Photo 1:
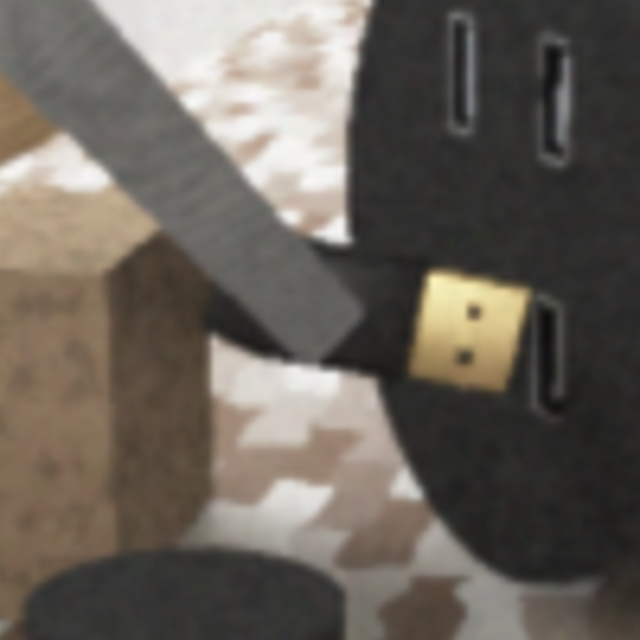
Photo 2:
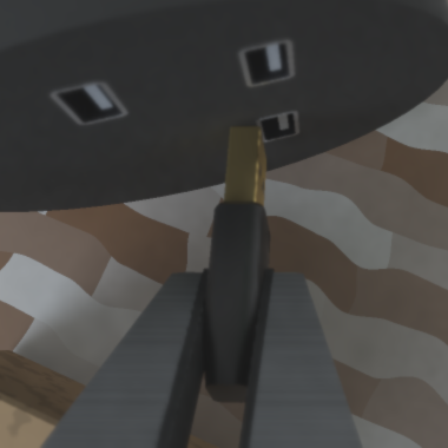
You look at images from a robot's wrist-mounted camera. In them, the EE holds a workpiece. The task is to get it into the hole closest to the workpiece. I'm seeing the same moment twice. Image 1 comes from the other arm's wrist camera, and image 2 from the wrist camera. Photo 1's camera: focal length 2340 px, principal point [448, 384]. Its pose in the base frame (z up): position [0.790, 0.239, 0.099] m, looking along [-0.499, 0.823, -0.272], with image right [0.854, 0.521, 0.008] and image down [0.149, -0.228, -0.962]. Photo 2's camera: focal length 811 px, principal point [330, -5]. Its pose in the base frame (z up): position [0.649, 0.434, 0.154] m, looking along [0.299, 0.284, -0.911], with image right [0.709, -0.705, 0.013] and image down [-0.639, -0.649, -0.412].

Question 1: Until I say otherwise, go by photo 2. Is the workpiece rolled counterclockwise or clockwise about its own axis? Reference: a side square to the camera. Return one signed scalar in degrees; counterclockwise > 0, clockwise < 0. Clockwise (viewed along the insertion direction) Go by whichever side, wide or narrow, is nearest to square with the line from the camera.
7
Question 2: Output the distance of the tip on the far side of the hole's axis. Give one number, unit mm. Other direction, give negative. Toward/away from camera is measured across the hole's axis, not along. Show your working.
Photo 2: tip at [249, 143], hole at [278, 127]
Photo 1: tip at [512, 337], hole at [548, 358]
Let g be the gap along the axis, d the offset away from photo 2's camera, and s the offset to the right in photo 2
s ≈ -5.0 mm
In photo 2 it looks 1.4 mm out along the axis: 0.96 g + 0.26 d + 0.01 s = 1.4
In photo 1 it looks -2.9 mm across the axis (down is positive): 0.95 d + 0.3 s = -2.9
Solving: g = 1.9 mm, d = -1.5 mm
So: -1.5
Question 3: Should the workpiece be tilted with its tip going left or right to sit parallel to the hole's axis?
left
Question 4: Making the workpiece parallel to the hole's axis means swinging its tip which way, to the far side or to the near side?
near side
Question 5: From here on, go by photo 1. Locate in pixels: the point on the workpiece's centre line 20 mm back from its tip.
[344, 307]
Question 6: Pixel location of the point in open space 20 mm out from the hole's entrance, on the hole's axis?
[389, 379]
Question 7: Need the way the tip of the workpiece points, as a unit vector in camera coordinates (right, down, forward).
[0.95, 0.16, 0.28]
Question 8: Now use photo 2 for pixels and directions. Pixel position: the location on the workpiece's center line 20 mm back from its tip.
[239, 275]
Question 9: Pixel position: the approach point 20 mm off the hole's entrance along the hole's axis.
[307, 257]
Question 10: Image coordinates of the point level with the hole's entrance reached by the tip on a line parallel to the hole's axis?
[246, 132]
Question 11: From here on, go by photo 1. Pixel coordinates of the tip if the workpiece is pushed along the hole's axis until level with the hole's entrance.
[527, 336]
